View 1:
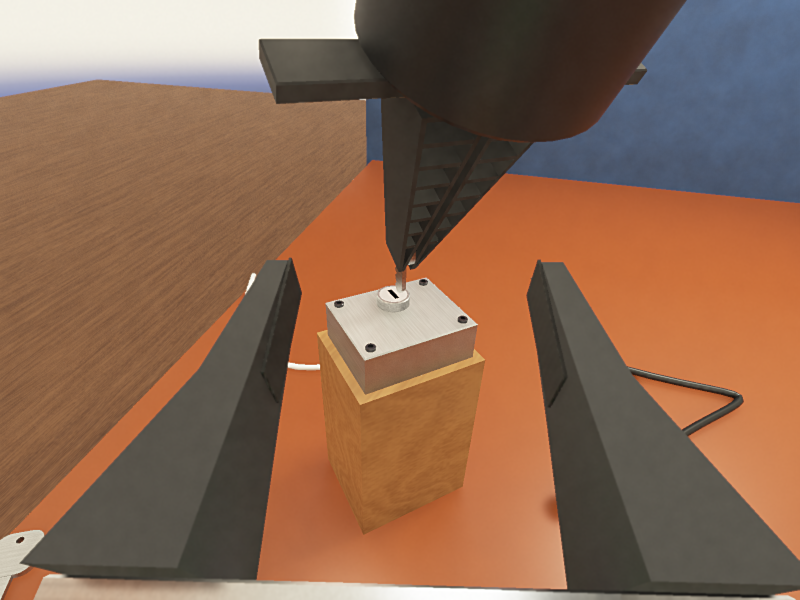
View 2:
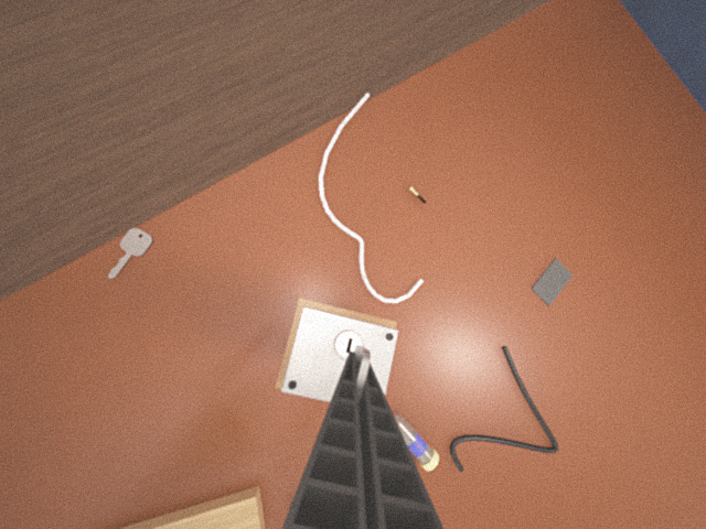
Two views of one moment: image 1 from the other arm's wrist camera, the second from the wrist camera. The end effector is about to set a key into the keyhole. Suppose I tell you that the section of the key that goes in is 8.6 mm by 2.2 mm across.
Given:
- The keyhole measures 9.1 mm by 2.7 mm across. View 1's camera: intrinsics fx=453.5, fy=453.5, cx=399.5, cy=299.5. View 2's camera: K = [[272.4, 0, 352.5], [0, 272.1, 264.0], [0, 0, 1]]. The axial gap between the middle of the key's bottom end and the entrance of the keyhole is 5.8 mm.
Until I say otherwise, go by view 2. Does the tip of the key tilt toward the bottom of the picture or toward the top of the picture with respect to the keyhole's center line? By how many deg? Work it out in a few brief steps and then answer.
Tip at (347, 359)
30 mm back along its center line: (355, 372)
If it were straight, that would be at (355, 372)
The difference has a component of 0.0 px toward the top of the picture
At about 2.28 px/mm, that's 0.0 / 2.28 = 0.0 mm
Its rear end leans asin(0.0 / 30) = 0° that way
Final answer: 0 degrees
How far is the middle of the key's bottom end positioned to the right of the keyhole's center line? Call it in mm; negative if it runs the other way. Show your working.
Tip at (347, 359), keyhole at (349, 345)
Gap along the axis ≈ 5.8 mm
Pushed straight in, it lands at (346, 357)
Its miss has a component of 3.1 px to the left
Scale that way ≈ 1.68 px/mm
Offset = 3.1 / 1.68 = 1.8 mm
Final answer: -1.8
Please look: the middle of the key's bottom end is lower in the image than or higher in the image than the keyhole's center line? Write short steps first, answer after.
Tip at (347, 359), keyhole at (349, 345)
Gap along the axis ≈ 5.8 mm
Pushed straight in, it lands at (346, 357)
Its miss has a component of 12.1 px toward the bottom of the picture
Scale that way ≈ 1.75 px/mm
Offset = 12.1 / 1.75 = 6.9 mm
Final answer: lower
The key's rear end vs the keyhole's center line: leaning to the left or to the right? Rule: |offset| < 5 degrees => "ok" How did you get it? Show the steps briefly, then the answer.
Tip at (347, 359)
30 mm back along its center line: (355, 372)
If it were straight, that would be at (355, 372)
The difference has a component of 0.0 px to the left
At about 2.15 px/mm, that's 0.0 / 2.15 = 0.0 mm
Its rear end leans asin(0.0 / 30) = 0° that way
Final answer: ok
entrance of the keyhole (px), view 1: (393, 294)
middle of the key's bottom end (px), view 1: (399, 291)
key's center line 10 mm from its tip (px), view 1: (400, 274)
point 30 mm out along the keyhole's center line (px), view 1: (394, 242)
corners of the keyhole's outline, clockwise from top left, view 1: (387, 290), (391, 289), (399, 297), (394, 299)
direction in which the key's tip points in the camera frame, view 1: [-0.03, 0.83, 0.56]
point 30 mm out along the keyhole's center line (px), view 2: (357, 354)
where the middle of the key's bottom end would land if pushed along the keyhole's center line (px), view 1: (399, 301)
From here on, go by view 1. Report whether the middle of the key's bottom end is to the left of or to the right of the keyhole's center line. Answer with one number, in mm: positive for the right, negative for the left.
+3.3
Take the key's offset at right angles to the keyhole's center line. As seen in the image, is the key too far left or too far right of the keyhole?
Too far right
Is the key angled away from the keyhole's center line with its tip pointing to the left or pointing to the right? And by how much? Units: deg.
0 degrees
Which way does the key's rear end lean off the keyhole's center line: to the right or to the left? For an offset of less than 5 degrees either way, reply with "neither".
neither
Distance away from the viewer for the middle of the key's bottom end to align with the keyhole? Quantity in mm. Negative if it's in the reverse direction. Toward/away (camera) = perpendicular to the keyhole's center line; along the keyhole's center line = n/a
+6.4
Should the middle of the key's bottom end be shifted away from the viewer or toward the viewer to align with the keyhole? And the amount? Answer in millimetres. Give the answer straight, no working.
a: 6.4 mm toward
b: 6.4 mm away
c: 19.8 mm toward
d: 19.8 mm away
b
